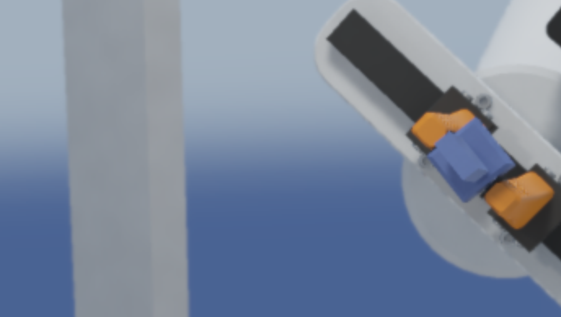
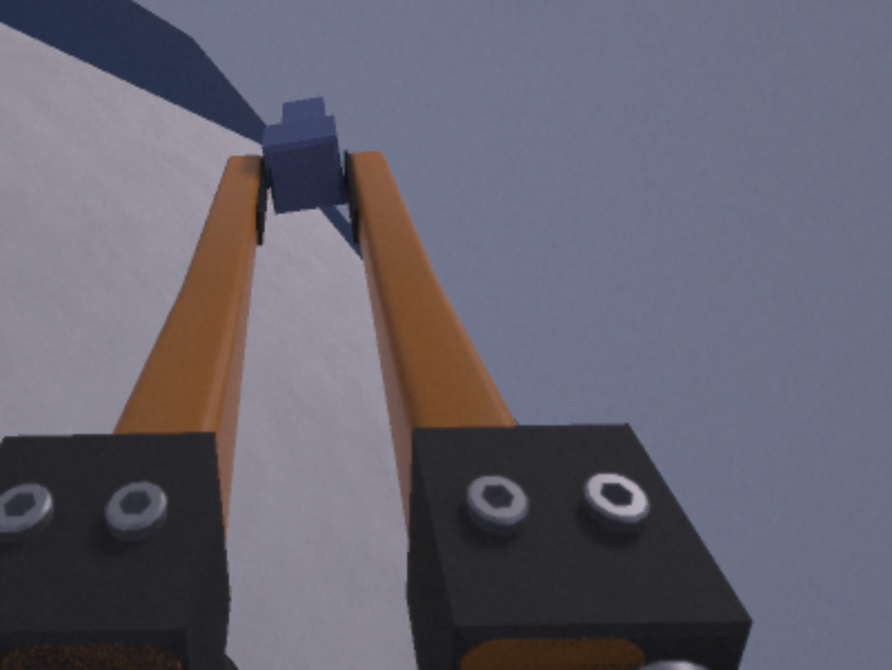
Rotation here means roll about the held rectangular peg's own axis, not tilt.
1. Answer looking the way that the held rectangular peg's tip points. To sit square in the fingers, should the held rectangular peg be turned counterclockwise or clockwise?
Clockwise
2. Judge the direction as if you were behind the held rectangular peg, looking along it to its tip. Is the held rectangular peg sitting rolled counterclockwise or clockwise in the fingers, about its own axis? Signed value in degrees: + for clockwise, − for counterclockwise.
-8
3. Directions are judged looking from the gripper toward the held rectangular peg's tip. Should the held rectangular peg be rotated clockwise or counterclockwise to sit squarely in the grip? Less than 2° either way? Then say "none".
Clockwise
